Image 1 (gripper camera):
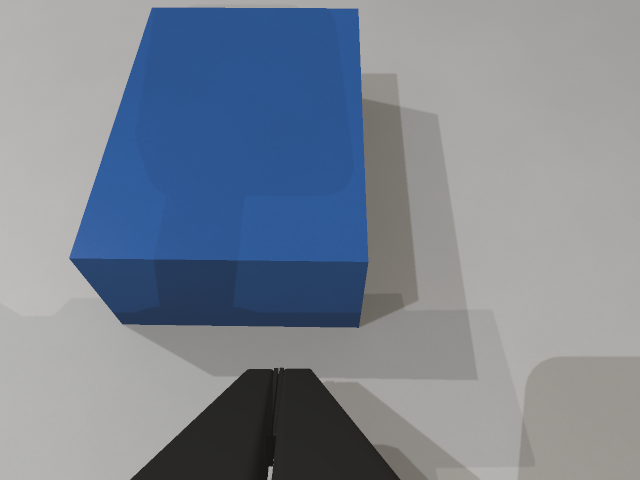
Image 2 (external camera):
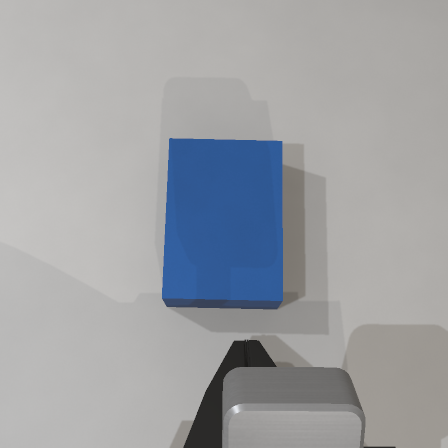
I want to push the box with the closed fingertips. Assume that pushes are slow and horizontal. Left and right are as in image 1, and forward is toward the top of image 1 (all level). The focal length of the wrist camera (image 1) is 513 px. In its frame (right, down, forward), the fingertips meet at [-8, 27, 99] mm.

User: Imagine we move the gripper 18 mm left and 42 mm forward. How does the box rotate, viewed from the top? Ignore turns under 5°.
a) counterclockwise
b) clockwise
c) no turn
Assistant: b

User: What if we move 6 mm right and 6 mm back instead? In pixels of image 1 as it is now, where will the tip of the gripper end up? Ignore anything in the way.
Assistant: [309, 415]
